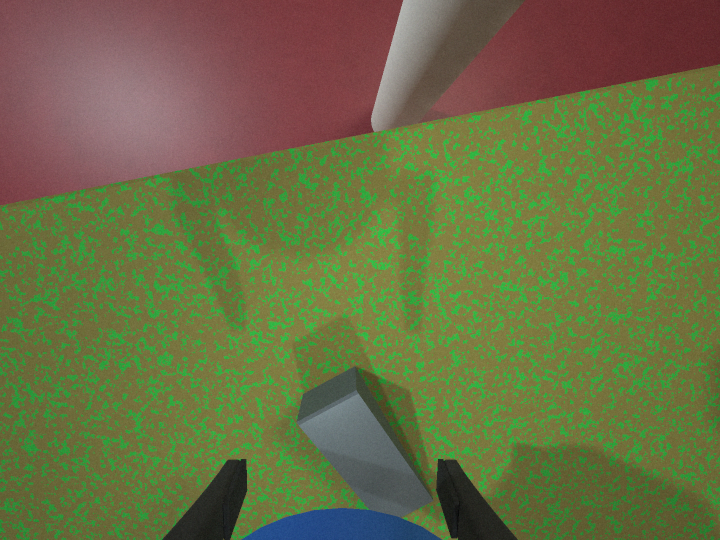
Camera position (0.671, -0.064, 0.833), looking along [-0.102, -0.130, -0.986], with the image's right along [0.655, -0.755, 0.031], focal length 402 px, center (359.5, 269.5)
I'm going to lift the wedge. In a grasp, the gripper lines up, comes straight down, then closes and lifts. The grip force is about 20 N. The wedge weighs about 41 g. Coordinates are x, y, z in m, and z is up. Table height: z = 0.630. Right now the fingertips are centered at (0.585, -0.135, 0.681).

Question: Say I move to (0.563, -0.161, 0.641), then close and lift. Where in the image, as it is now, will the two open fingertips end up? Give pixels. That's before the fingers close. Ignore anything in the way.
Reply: (279, 481) and (428, 481)

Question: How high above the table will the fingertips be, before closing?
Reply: 0.011 m

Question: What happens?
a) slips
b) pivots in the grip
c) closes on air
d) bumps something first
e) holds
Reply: a

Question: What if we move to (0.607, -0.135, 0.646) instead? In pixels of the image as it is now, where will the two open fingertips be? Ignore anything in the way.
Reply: (292, 396) and (451, 397)

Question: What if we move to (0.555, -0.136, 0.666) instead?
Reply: (215, 497) and (387, 497)

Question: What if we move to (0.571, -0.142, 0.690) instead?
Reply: (233, 521) and (430, 520)

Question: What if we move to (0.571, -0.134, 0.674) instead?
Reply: (228, 484) and (408, 484)

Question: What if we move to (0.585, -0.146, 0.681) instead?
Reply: (266, 488) and (454, 488)

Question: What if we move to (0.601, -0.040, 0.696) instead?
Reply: (45, 310) and (278, 313)

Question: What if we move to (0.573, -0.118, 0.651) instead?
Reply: (216, 430) and (379, 430)
